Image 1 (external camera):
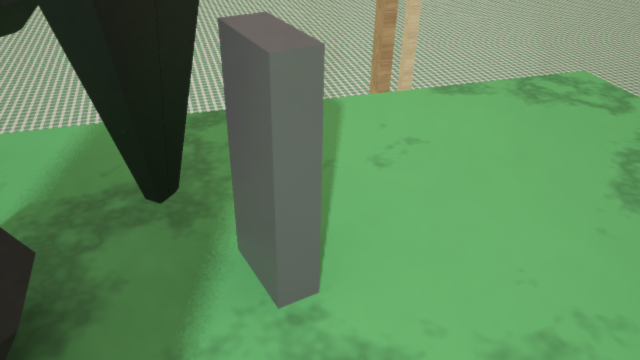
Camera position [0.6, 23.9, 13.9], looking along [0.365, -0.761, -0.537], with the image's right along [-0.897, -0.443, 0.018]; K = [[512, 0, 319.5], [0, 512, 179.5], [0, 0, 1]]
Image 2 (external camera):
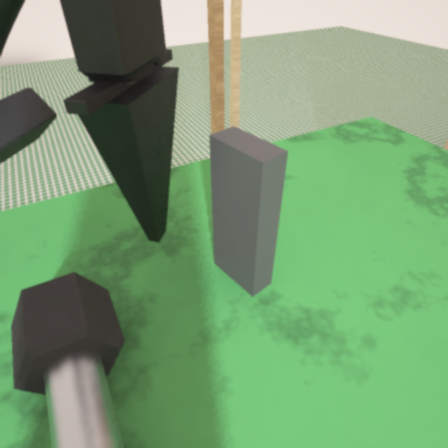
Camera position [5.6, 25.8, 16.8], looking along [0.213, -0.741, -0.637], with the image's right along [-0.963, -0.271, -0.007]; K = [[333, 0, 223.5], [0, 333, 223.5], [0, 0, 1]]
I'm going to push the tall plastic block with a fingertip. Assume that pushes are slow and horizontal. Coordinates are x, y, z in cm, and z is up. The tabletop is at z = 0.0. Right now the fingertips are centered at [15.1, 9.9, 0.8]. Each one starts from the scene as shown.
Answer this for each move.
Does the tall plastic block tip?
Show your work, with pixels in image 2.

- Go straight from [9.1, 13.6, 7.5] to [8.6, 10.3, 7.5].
Center of mass: [244, 218]
Path: [223, 205] to [249, 172]
The push is 7.5 cm up, and the edge of the base is 1.0 cm past the center of mass.
Tipping takes table friction over about 0.1, and most tables have more.
Answer: Yes.

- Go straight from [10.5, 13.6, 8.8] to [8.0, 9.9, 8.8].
Center of mass: [244, 218]
Path: [193, 176] to [262, 146]
The push is 8.8 cm up, and the edge of the base is 0.9 cm past the center of mass.
Tipping takes table friction over about 0.1, and most tables have more.
Answer: Yes.
